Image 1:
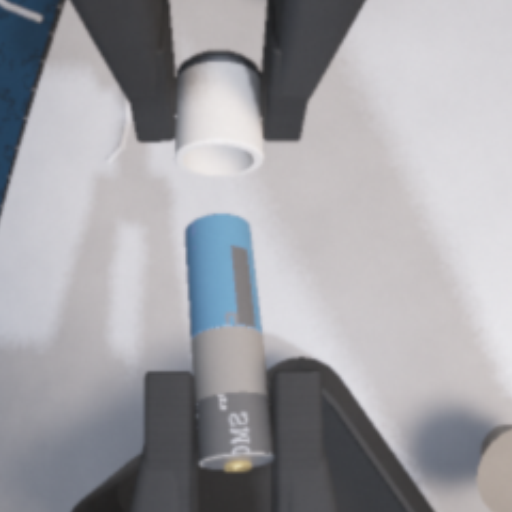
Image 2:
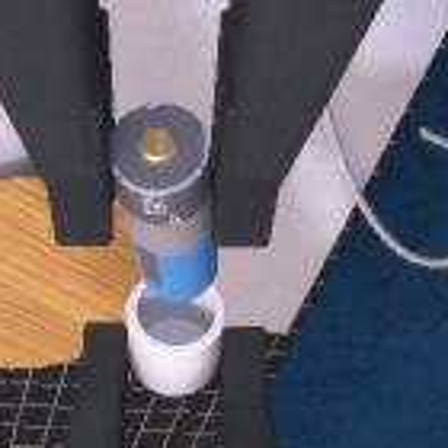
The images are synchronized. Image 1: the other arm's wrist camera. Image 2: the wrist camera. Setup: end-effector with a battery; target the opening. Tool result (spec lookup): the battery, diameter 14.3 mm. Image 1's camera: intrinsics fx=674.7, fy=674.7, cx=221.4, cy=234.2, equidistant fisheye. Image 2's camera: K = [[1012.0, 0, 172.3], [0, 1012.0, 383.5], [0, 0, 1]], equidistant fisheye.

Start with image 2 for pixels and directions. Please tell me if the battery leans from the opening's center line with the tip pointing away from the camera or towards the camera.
Away

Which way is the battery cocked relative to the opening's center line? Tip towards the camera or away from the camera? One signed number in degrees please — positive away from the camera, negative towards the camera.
12

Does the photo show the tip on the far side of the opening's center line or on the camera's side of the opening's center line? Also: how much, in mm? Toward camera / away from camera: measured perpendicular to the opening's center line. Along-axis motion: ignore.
0.8 mm to the far side

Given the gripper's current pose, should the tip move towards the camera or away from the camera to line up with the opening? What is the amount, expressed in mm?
0.8 mm towards

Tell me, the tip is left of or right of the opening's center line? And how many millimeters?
0.3 mm right
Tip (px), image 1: (217, 229)
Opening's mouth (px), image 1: (218, 160)
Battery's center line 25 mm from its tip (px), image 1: (226, 338)
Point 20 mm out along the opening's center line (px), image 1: (219, 247)
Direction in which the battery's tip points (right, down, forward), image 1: [-0.08, -0.86, 0.50]
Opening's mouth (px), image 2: (176, 309)
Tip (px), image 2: (179, 265)
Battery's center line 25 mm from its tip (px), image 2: (170, 214)
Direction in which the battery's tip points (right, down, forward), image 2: [0.07, 0.22, 0.97]
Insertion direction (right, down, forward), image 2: [-0.01, 0.41, 0.91]
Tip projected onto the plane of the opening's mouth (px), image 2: (177, 306)
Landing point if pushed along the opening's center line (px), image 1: (217, 162)
